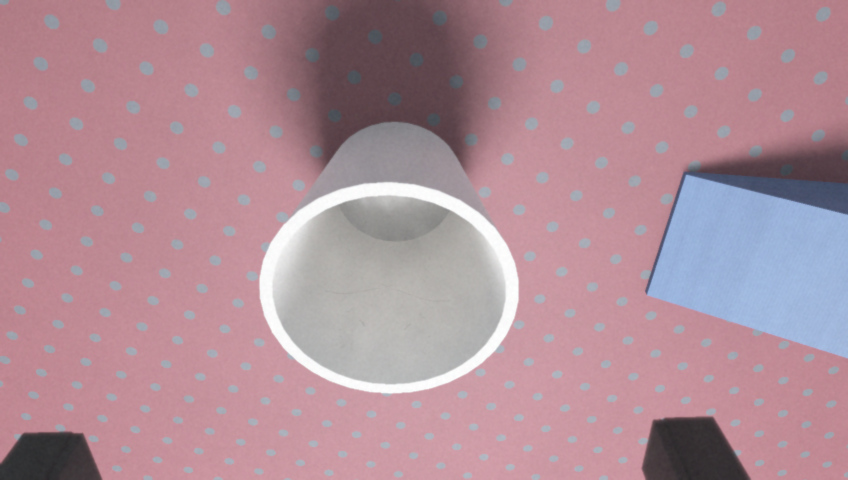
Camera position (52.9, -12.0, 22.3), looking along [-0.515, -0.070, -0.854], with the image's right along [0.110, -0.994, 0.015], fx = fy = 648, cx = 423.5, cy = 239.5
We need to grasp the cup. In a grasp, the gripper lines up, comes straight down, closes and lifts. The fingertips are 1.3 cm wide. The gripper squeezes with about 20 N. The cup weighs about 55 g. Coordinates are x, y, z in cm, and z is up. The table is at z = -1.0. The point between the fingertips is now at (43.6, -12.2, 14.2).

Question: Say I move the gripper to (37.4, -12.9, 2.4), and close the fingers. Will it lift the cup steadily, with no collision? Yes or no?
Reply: No

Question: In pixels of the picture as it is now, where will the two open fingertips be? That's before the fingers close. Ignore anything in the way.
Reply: (265, 319) and (524, 313)

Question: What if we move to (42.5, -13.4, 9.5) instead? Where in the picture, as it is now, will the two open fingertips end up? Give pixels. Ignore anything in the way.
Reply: (228, 338) and (623, 329)
